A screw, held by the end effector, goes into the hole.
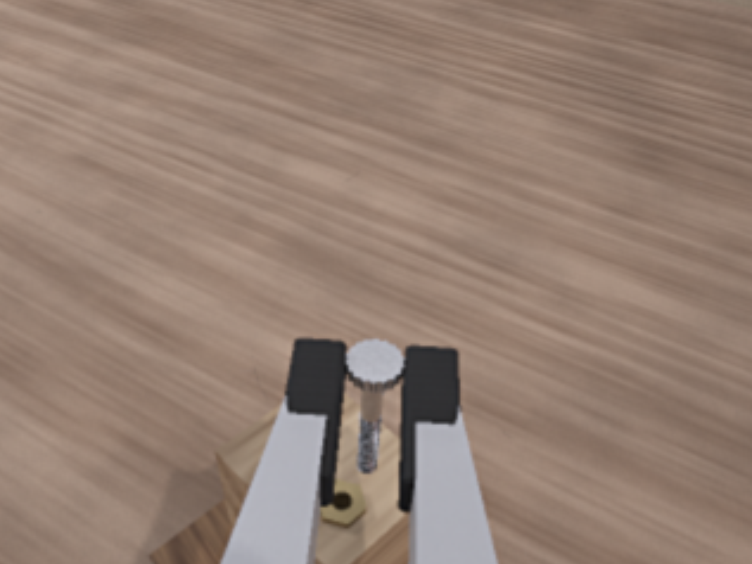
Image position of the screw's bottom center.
(366, 466)
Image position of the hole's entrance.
(341, 500)
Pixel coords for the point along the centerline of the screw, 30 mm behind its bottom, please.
(374, 364)
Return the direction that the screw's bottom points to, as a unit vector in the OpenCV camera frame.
[-0.03, 0.70, 0.72]
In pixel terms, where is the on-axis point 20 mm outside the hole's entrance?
(342, 443)
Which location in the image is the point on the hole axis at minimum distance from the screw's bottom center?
(342, 479)
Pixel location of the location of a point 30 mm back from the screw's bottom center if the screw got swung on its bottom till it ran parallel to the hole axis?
(373, 365)
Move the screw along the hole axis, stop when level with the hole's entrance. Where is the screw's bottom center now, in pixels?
(365, 487)
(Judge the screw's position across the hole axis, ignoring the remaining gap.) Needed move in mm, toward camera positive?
3.3 mm
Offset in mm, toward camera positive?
-3.3 mm
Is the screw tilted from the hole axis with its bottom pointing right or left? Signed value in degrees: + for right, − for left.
0
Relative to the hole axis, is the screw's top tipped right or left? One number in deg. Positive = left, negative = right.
0
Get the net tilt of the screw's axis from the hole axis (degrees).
1 degree
